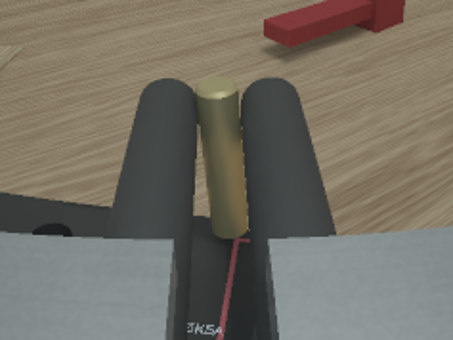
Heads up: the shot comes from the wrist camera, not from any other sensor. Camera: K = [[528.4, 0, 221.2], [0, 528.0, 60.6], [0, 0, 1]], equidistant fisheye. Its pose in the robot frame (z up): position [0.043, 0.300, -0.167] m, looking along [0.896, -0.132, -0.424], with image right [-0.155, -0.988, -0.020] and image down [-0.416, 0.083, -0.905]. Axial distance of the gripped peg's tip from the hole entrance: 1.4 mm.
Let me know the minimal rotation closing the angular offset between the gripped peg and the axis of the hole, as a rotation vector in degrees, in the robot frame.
[3, -1, 0]

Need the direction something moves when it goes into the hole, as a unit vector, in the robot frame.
[0.00, 0.00, -1.00]

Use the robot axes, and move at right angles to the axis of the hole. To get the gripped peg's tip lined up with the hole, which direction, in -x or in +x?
+x

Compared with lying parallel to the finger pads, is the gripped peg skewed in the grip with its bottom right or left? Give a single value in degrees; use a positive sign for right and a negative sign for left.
+4

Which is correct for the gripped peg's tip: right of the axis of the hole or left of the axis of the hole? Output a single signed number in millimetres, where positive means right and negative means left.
+37

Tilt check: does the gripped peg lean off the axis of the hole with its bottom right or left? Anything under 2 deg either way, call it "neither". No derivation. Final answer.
right

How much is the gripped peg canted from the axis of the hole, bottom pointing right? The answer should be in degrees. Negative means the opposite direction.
+3

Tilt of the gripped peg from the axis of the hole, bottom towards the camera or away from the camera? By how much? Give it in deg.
towards, 1 deg

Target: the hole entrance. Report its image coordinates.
[50, 237]

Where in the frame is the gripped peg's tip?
[230, 228]

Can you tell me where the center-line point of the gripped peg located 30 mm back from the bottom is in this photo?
[217, 102]

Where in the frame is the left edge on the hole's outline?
[28, 240]

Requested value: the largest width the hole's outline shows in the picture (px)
44 px

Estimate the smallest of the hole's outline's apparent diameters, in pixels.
30 px

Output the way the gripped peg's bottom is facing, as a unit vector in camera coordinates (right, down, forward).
[0.08, 0.90, 0.42]

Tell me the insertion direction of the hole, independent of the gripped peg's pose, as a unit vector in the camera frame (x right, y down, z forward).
[0.02, 0.91, 0.42]

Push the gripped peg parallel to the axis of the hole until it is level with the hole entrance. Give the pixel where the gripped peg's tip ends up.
[230, 233]

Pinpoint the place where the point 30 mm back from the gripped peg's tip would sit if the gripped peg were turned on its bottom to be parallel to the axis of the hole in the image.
[228, 102]
